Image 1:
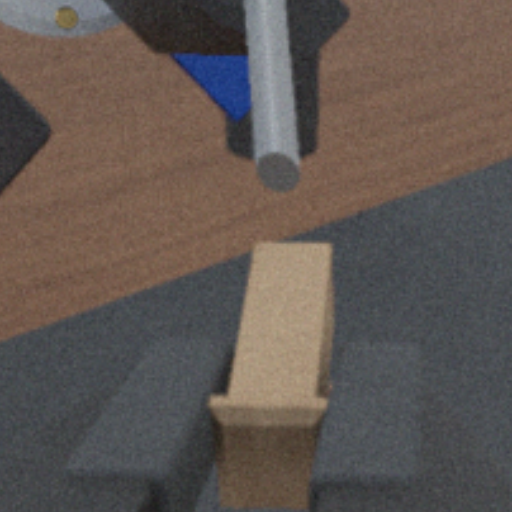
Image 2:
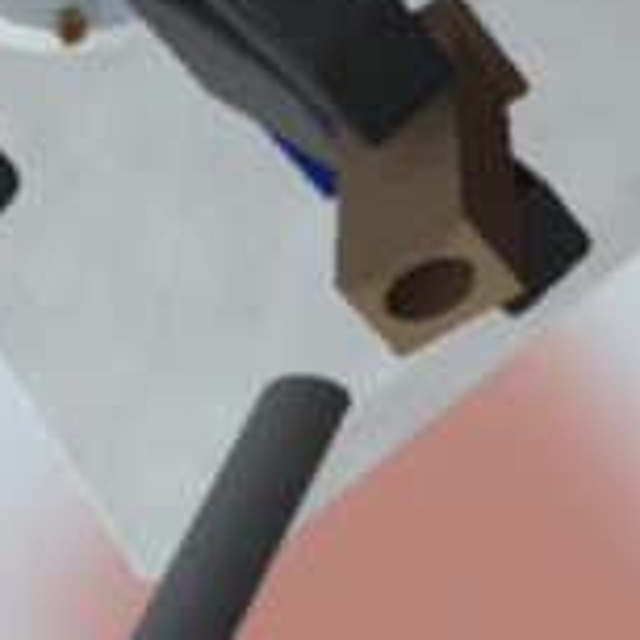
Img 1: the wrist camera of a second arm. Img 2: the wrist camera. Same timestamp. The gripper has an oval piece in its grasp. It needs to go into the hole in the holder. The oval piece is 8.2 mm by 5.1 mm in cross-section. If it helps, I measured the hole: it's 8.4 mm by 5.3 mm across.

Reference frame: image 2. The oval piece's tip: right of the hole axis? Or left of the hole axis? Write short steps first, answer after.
Tip at [306, 398], hole at [430, 289]
Gap along the axis ≈ 8.3 mm
Pushed straight in, it lands at [307, 331]
Its miss has a component of 123.9 px left
Scale that way ≈ 12.48 px/mm
Offset = 123.9 / 12.48 = 9.9 mm
So: left
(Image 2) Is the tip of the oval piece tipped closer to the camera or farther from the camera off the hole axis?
closer
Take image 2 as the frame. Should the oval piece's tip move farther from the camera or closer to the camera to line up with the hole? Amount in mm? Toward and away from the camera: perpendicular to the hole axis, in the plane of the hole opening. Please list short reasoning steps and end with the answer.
Image 2: tip at [306, 398], hole at [430, 289]
Image 1: tip at [278, 172], hole at [295, 283]
Let g be the gap along the axis, d the offset away from image 2's camera, and s the offset to the right in image 2
s ≈ -9.9 mm
In image 2 it looks 7.9 mm out along the axis: 0.61 g + 0.79 d + 0.04 s = 7.9
In image 1 it looks -3.8 mm across the axis (right is positive): 0.73 d + 0.69 s = -3.8
Solving: g = 8.2 mm, d = 4.2 mm
So: 4.2 mm closer
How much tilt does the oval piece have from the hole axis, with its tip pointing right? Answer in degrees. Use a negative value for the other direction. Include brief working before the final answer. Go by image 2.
Tip at [306, 398]
20 mm back along its center line: [210, 584]
If it were straight, that would be at [303, 579]
The difference has a component of 94.6 px left
At about 13.73 px/mm, that's 94.6 / 13.73 = 6.9 mm
Its back end leans asin(6.9 / 20) = 20° that way, so its tip points right
So: 20
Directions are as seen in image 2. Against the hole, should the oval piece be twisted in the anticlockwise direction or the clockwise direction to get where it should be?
anticlockwise
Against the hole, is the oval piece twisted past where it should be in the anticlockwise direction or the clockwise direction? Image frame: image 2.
clockwise
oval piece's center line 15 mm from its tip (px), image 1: [270, 78]
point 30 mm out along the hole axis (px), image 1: [313, 149]
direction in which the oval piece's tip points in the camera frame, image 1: [0.10, 0.86, -0.50]
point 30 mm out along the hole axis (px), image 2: [442, 554]
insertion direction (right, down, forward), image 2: [0.01, -0.73, 0.69]
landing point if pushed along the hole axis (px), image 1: [271, 212]
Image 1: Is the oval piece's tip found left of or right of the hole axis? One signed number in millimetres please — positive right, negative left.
-4.0
